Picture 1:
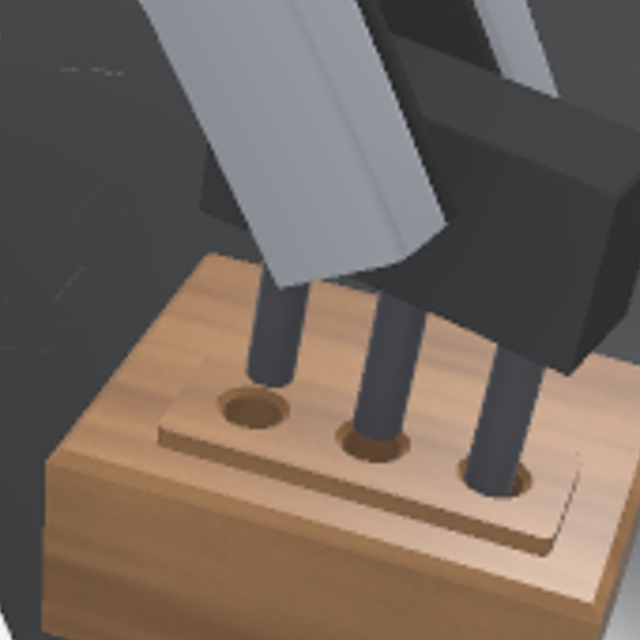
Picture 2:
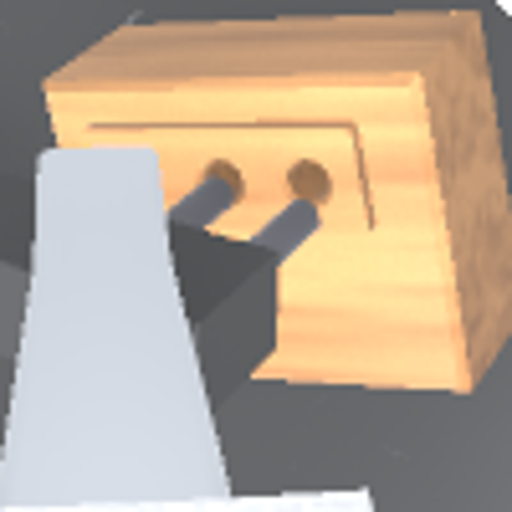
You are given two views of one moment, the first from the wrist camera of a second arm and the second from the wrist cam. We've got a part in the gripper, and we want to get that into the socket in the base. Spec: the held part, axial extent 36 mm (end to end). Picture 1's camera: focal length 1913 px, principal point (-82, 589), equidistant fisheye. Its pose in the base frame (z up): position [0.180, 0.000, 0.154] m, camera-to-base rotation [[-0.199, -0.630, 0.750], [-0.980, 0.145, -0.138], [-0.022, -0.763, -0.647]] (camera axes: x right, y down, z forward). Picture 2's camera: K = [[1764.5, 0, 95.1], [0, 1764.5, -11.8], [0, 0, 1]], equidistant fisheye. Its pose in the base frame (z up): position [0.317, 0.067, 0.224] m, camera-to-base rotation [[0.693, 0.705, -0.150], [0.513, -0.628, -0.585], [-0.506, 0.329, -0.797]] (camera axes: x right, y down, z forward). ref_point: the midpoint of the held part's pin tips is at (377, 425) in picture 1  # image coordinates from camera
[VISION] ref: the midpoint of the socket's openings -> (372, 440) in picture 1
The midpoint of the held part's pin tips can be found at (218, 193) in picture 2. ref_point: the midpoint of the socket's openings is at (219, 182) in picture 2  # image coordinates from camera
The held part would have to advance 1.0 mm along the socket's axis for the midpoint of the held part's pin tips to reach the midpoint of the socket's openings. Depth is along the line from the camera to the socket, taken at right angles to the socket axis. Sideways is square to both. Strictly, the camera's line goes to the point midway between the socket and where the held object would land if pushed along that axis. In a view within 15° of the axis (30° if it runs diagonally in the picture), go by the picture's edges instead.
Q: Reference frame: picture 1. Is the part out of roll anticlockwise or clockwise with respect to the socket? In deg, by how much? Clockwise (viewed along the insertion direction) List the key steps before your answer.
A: Across its leading end, its midline runs from (251, 364) to (508, 490)
Matched to the socket, that would run from (237, 379) to (519, 473)
So it's rolled about 12° clockwise
So: 12° clockwise

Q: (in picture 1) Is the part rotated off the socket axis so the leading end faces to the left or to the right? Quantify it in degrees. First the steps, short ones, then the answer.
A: Leading end at (377, 425)
30 mm back along its center line: (435, 145)
If it were straight, that would be at (416, 139)
The difference has a component of 20.3 px to the right
At about 11.68 px/mm, that's 20.3 / 11.68 = 1.7 mm
Its back end leans asin(1.7 / 30) = 3° that way, so its leading end points to the left
So: 3° left

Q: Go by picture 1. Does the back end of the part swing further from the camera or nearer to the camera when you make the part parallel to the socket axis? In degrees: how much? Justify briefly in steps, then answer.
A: If it were straight, the part would be seen about 56° from end-on
It's seen about 55° from end-on
Its back end leans 56 - 55 = 1° nearer to the camera, so its leading end points further from the camera
So: 1° further

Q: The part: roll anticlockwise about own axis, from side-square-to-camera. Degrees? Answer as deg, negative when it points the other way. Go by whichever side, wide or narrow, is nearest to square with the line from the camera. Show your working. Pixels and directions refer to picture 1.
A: Across its leading end, its midline runs from (251, 364) to (508, 490)
Square to the camera, that would run from (231, 392) to (522, 459)
So it's rolled about 22° clockwise
So: -22

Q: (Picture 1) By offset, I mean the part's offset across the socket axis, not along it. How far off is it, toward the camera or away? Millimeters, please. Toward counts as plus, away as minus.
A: -1.1 mm

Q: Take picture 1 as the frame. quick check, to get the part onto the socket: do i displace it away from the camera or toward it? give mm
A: toward the camera, 1.1 mm
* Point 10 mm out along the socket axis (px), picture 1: (385, 351)
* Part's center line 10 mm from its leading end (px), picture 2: (175, 228)
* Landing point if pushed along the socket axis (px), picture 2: (221, 190)
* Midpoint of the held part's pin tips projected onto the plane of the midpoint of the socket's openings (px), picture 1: (375, 434)
